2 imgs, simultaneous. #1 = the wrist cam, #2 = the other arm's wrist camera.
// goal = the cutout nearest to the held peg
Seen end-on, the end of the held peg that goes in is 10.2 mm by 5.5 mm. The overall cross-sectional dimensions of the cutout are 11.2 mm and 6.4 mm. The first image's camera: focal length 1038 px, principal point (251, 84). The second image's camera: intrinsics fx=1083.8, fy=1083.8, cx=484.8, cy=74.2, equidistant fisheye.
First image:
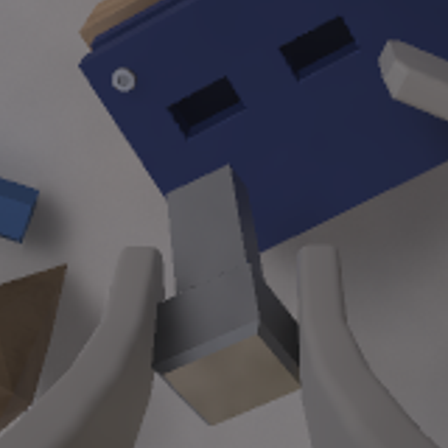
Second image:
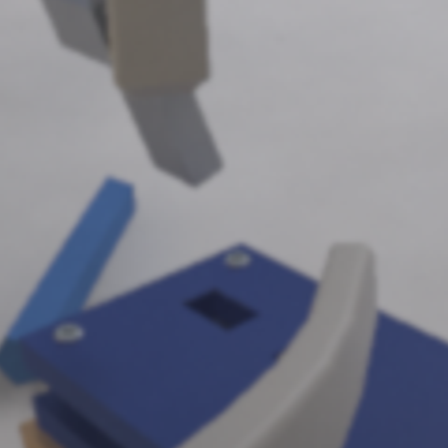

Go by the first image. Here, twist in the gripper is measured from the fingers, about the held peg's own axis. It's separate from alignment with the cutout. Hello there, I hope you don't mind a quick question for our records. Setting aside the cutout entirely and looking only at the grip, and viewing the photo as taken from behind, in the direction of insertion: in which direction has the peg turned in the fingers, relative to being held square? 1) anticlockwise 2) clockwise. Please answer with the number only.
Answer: 1
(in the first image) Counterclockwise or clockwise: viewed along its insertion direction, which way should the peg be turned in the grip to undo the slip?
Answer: It should be turned clockwise in the grip.
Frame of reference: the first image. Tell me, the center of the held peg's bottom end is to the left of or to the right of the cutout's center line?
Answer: Right
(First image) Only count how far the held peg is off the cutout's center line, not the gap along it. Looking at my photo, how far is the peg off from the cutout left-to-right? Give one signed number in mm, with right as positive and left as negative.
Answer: +2 mm
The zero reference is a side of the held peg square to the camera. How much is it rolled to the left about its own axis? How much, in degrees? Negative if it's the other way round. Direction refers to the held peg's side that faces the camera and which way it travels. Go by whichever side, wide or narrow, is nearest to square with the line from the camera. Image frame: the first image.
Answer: 22
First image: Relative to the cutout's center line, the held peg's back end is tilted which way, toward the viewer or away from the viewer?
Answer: Away
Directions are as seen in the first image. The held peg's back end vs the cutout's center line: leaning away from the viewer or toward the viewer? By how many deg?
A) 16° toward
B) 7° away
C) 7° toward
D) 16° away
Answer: D
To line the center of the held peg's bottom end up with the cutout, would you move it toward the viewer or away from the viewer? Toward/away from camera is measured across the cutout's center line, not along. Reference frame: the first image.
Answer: Toward
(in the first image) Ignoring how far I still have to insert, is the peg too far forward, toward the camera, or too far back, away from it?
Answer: It's too far back.
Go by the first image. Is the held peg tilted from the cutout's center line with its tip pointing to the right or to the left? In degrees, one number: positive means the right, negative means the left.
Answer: -12
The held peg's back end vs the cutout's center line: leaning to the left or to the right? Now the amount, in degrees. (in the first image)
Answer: 12° right
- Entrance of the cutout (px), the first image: (206, 108)
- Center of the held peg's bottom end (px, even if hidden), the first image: (206, 188)
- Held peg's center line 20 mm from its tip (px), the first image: (221, 294)
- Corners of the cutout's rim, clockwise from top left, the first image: (167, 108), (226, 77), (245, 109), (187, 139)
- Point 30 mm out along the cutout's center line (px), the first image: (191, 187)
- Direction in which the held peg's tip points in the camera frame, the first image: [-0.13, -0.60, 0.79]
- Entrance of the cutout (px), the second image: (220, 308)
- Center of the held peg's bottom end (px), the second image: (190, 169)
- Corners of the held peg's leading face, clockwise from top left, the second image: (160, 169), (183, 152), (220, 170), (197, 188)
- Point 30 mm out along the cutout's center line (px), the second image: (207, 123)
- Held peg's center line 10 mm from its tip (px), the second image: (165, 113)
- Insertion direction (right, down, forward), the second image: [-0.03, 0.95, 0.32]
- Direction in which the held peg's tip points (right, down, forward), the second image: [0.19, 0.82, 0.55]
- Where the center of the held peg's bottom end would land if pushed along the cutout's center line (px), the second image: (202, 316)
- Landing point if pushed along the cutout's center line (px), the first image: (216, 126)
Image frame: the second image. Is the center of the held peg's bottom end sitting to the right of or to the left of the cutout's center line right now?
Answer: Left
